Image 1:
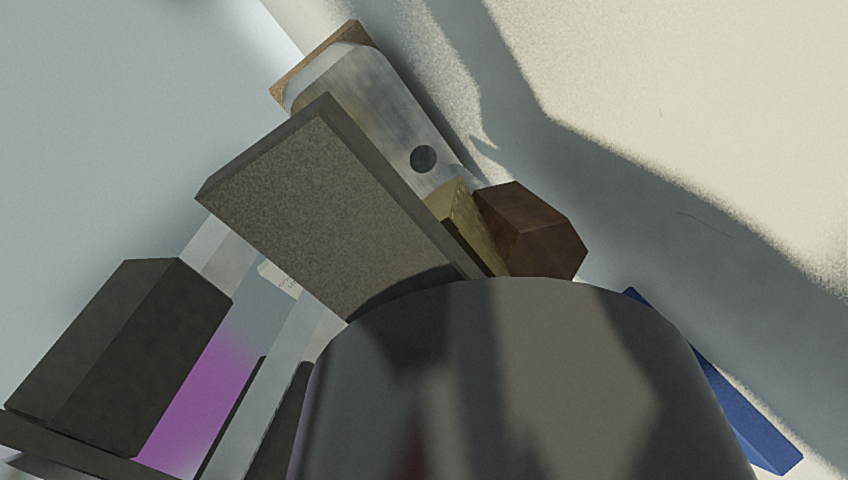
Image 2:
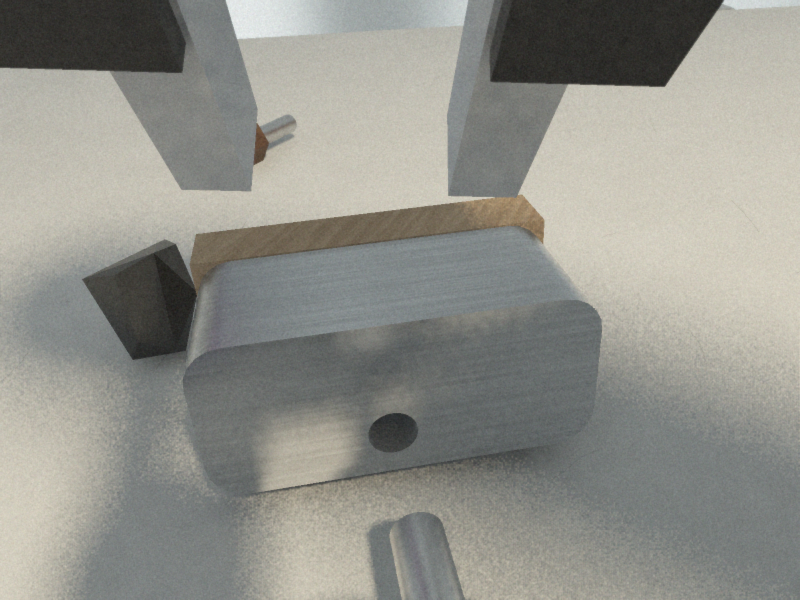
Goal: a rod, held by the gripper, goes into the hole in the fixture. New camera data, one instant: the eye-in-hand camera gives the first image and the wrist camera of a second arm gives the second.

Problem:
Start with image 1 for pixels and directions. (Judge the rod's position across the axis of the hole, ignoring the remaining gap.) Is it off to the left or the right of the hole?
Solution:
right
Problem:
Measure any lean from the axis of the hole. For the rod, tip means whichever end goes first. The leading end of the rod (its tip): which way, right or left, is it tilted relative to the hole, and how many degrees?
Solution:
Right, 2°
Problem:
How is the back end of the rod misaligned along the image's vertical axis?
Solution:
Tilted down
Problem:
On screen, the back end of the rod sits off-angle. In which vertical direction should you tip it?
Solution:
Up
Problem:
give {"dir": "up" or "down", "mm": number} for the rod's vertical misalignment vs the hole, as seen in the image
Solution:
{"dir": "up", "mm": 0.7}
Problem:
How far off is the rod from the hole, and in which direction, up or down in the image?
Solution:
0.7 mm up
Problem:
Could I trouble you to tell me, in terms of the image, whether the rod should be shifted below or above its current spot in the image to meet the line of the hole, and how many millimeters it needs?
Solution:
Below, 0.7 mm
